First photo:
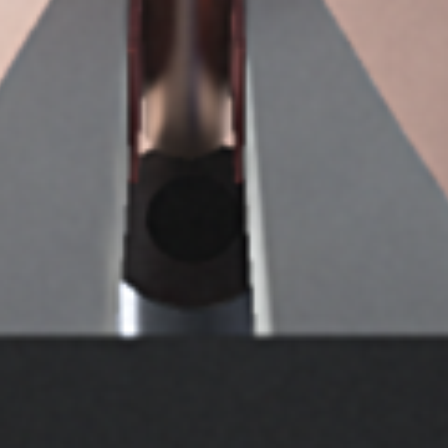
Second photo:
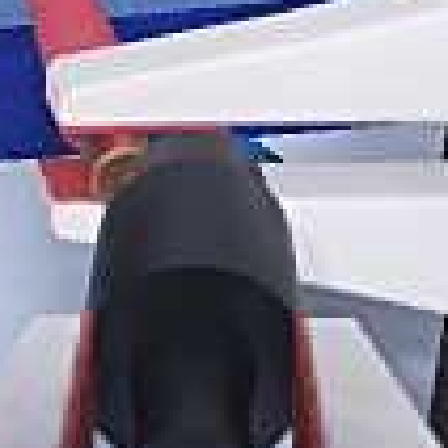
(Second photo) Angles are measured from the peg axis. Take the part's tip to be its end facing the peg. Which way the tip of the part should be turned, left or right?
It should be turned to the left.

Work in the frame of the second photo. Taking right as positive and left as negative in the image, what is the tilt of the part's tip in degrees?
10°

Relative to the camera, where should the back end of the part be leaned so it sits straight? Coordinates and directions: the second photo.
Away from the camera

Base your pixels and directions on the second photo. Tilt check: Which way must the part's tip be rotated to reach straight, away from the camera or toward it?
The tip must be rotated 4° toward the camera.

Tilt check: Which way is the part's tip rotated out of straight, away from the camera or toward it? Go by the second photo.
The tip is rotated 4° away from the camera.

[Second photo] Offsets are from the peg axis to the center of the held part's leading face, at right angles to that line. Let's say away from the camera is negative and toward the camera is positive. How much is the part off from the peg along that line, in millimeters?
-4.6 mm

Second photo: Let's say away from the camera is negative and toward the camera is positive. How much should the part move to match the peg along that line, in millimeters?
+4.6 mm

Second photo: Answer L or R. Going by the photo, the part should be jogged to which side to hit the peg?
L
